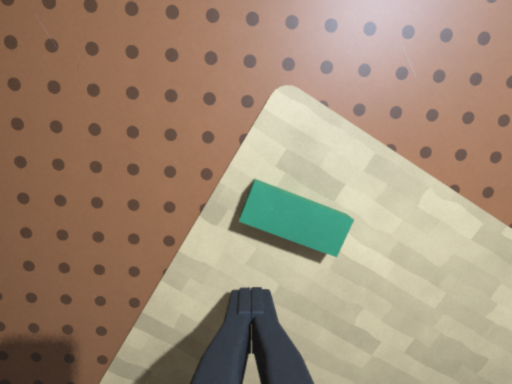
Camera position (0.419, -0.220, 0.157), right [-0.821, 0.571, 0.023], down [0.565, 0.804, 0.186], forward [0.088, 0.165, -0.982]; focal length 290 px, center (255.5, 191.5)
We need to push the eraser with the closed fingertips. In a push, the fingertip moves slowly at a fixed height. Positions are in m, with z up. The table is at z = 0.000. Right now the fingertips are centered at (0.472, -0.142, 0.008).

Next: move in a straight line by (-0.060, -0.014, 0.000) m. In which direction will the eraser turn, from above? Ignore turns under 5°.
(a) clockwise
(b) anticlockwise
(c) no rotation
b
